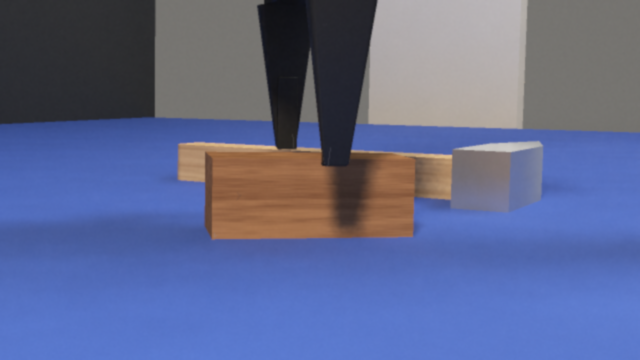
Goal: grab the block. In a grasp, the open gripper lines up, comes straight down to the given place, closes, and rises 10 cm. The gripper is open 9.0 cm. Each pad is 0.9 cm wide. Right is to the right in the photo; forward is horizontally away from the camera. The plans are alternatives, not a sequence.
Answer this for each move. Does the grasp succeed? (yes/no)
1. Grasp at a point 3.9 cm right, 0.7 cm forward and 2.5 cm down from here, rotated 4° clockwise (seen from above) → yes
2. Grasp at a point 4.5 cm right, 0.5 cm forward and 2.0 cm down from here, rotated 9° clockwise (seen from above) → no
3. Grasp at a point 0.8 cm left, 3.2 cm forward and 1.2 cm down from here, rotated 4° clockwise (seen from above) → no
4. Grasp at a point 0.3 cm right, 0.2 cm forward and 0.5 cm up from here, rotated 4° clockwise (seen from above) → no
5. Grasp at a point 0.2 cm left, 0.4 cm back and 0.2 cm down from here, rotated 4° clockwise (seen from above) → yes
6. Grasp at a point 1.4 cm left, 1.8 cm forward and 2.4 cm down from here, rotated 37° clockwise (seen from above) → no
